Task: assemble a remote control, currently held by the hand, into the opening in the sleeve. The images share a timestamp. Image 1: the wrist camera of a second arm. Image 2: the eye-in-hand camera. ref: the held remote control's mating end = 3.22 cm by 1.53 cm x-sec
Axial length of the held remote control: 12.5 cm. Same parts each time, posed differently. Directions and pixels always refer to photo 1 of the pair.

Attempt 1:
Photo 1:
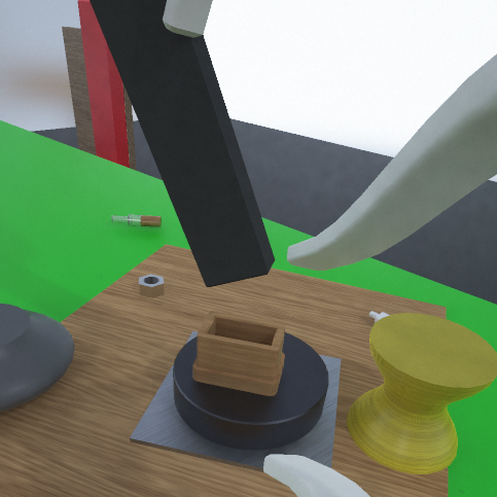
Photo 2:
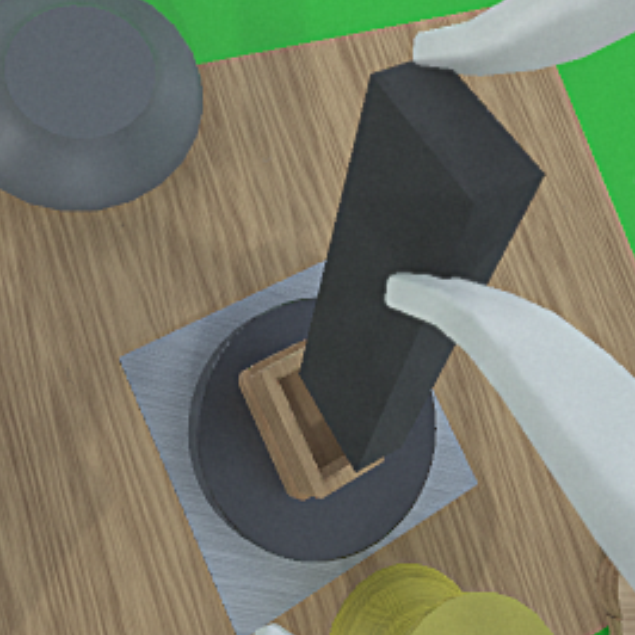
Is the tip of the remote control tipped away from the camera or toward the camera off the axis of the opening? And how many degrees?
7 degrees toward

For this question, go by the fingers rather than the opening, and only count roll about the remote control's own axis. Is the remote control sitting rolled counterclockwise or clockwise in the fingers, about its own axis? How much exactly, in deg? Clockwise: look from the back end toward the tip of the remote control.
32 degrees counterclockwise

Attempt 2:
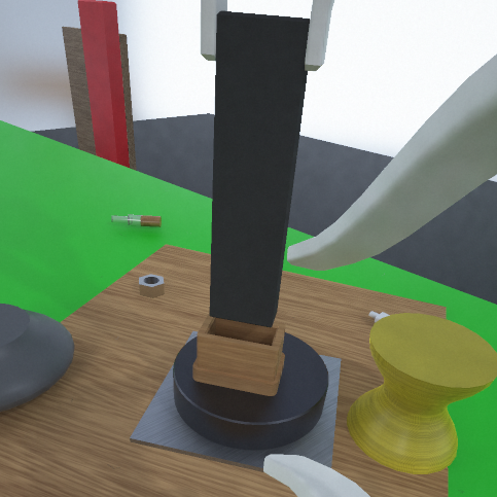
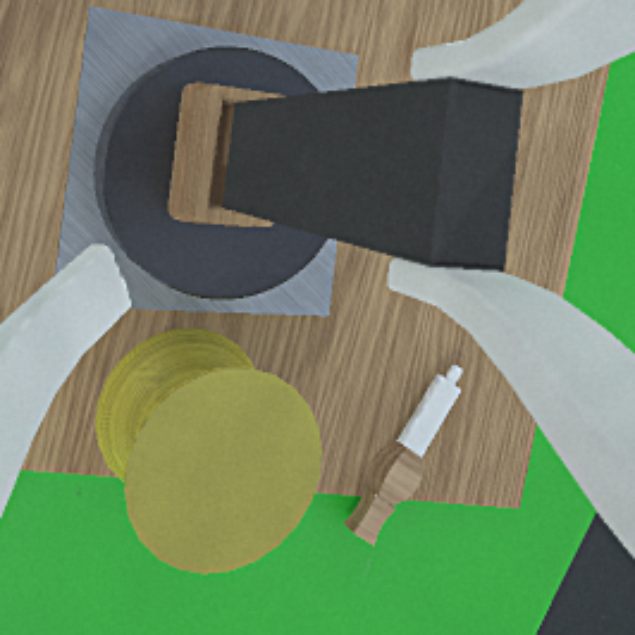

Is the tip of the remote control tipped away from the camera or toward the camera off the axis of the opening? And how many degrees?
0 degrees

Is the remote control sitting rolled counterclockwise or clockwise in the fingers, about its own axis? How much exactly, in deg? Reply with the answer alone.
0 degrees

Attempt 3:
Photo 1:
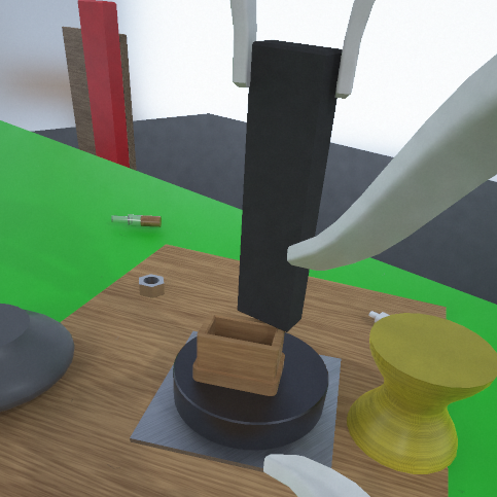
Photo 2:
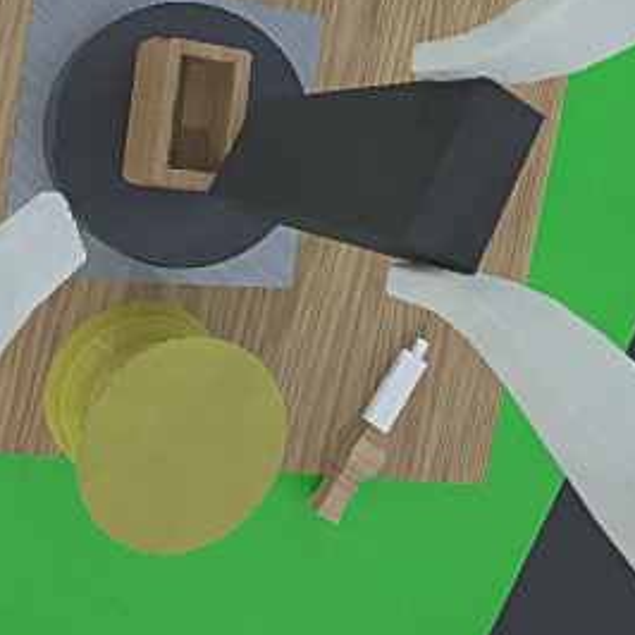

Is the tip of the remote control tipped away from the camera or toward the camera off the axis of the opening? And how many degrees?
3 degrees away

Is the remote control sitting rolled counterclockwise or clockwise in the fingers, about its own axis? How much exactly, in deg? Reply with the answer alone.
22 degrees clockwise

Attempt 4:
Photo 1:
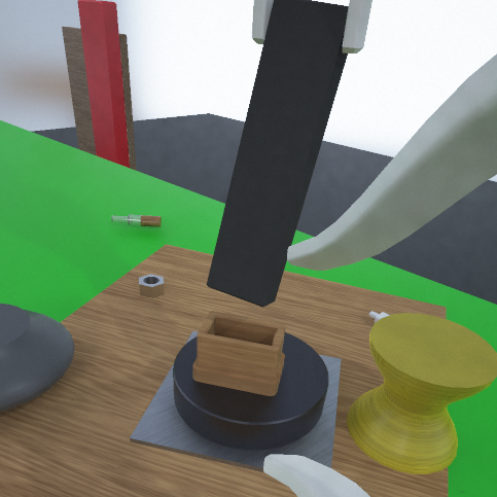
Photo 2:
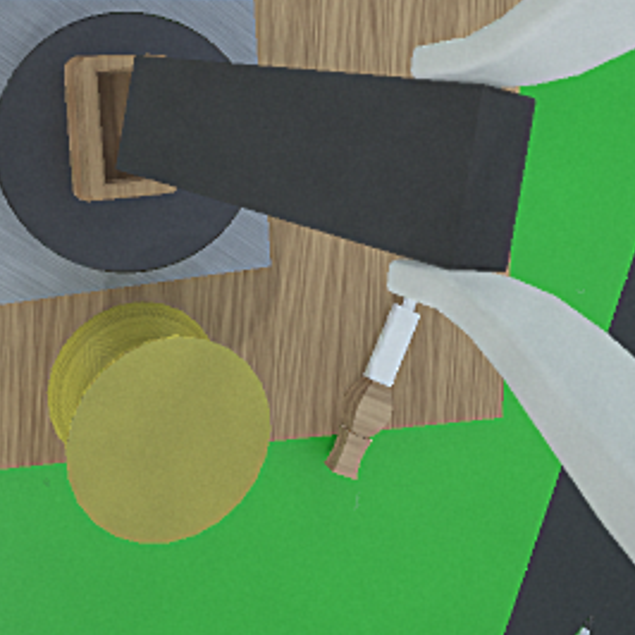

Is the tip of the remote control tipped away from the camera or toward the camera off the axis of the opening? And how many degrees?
15 degrees toward

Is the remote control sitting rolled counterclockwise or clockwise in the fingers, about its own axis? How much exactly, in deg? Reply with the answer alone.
0 degrees

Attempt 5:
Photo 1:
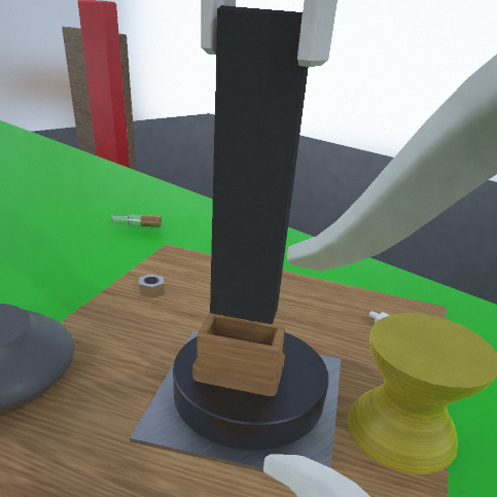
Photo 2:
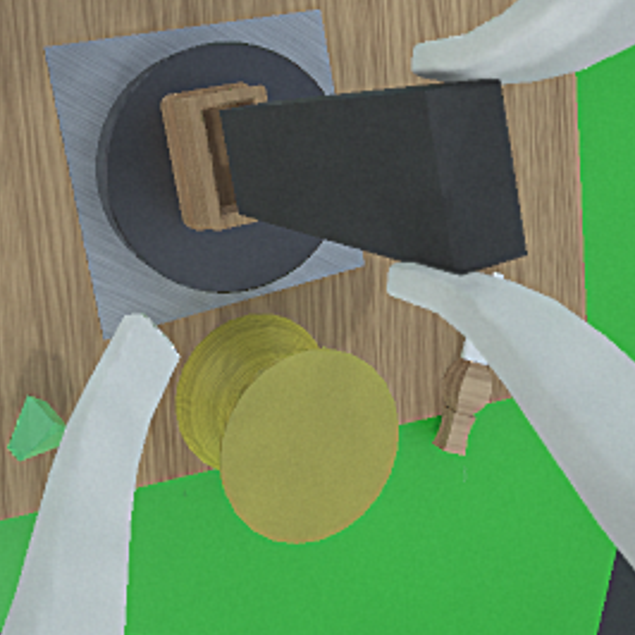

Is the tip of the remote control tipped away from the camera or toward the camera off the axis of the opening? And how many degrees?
0 degrees

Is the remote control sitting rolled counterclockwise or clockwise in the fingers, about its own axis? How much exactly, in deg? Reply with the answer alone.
18 degrees counterclockwise

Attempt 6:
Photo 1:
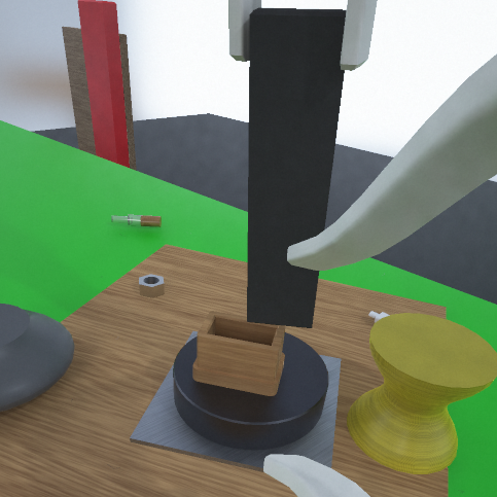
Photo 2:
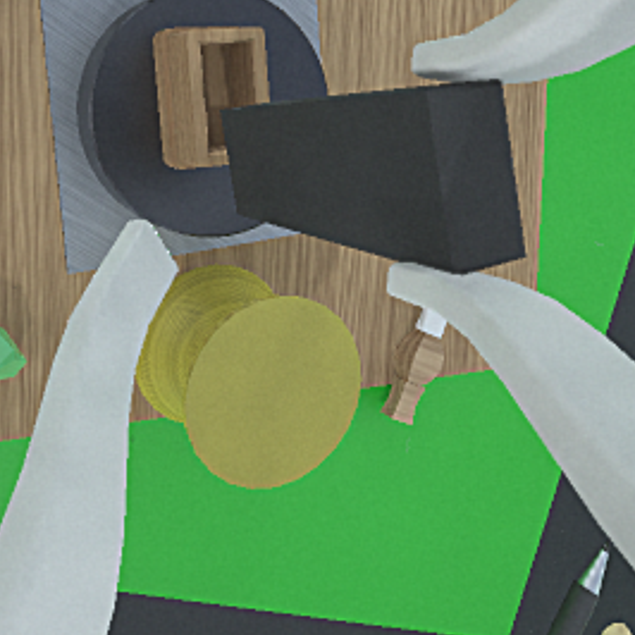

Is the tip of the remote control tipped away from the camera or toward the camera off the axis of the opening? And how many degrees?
4 degrees away

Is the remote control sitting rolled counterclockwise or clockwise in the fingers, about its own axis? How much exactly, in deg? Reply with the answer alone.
17 degrees counterclockwise
